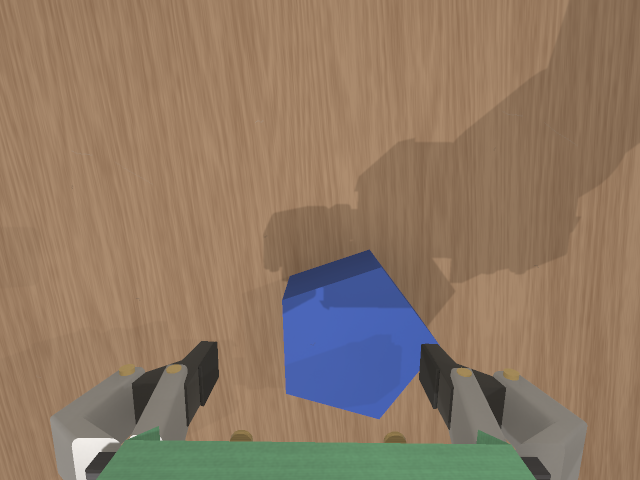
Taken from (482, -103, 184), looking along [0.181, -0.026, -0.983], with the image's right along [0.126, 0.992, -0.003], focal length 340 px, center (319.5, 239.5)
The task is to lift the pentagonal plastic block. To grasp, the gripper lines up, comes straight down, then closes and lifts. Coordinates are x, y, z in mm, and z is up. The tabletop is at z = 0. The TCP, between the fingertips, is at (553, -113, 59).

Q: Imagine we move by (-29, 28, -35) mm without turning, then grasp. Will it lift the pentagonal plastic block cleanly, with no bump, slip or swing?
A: No

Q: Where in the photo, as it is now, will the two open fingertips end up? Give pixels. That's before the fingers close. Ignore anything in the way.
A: (286, 260) and (452, 261)

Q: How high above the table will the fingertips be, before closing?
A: 24 mm

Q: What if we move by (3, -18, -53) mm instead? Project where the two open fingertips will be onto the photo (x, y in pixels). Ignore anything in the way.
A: (215, 317) and (359, 319)

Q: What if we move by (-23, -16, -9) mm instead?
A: (175, 301) and (370, 303)
